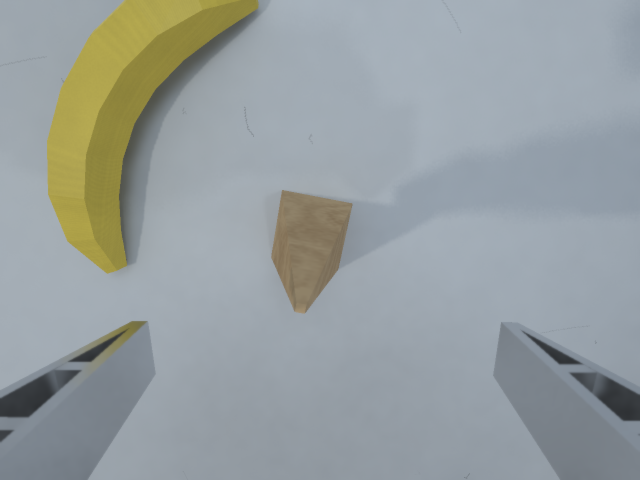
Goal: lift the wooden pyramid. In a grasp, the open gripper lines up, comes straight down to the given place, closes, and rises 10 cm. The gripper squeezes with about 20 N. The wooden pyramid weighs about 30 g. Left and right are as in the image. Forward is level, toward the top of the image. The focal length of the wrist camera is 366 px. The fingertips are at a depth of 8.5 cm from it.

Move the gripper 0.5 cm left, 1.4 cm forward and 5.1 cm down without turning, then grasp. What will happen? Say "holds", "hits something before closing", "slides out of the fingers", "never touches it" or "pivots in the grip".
never touches it

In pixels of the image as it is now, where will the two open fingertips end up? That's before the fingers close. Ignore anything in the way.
(197, 232) and (422, 232)

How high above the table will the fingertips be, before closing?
6.9 cm

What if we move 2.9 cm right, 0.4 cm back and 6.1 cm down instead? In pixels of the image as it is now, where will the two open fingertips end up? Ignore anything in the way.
(296, 272) and (500, 272)

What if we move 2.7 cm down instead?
(191, 298) and (456, 299)
